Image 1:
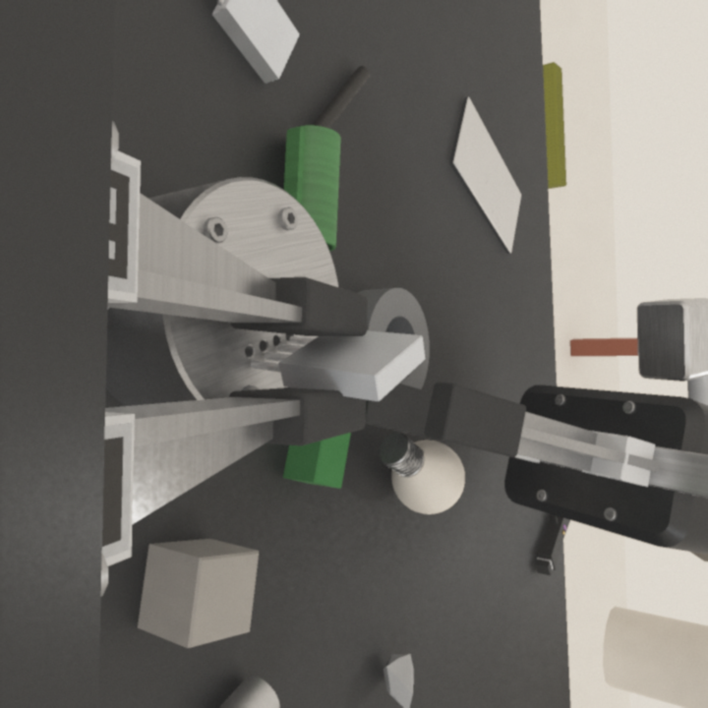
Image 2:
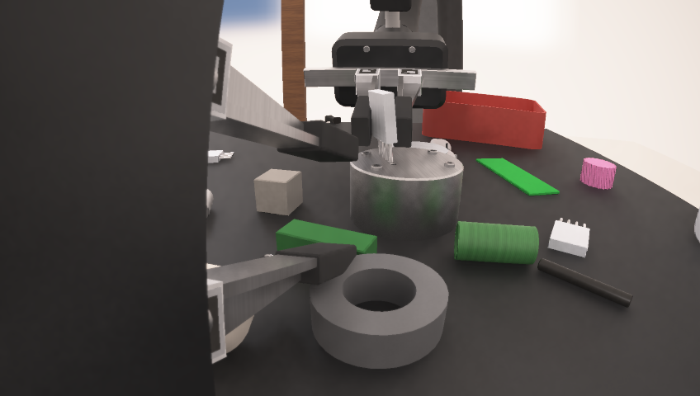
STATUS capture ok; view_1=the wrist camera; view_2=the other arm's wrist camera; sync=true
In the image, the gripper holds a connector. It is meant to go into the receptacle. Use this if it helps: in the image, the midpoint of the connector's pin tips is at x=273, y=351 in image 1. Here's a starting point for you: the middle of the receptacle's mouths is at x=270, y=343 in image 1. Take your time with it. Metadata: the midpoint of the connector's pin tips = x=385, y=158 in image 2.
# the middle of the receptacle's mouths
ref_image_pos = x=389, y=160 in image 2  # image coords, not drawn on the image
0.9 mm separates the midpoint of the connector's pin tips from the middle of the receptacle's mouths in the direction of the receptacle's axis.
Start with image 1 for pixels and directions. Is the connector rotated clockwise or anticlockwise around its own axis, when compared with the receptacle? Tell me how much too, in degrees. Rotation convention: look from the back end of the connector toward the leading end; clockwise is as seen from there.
8° anticlockwise
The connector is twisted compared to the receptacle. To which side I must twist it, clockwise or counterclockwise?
Clockwise
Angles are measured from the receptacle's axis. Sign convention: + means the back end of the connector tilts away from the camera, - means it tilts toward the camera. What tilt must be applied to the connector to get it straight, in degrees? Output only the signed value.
-2
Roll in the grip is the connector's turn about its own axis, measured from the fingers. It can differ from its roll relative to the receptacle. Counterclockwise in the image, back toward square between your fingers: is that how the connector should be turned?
No
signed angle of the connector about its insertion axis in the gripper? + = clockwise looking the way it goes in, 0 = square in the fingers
-25°
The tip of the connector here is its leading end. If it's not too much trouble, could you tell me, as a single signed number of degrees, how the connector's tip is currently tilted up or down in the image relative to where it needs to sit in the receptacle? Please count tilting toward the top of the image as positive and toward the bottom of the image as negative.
+6°
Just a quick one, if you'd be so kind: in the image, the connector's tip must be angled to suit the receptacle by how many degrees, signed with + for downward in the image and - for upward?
+6°
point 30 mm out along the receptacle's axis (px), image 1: x=369, y=341
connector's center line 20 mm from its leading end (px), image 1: x=338, y=359
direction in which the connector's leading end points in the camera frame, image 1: [-0.83, -0.09, 0.55]
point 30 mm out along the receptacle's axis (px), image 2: x=391, y=106
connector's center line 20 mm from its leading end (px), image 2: x=383, y=123
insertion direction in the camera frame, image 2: [0.00, 0.93, 0.37]
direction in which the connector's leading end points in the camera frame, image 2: [0.10, 0.92, 0.39]
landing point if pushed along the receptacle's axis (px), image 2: x=385, y=160
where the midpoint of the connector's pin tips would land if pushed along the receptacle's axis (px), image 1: x=270, y=351
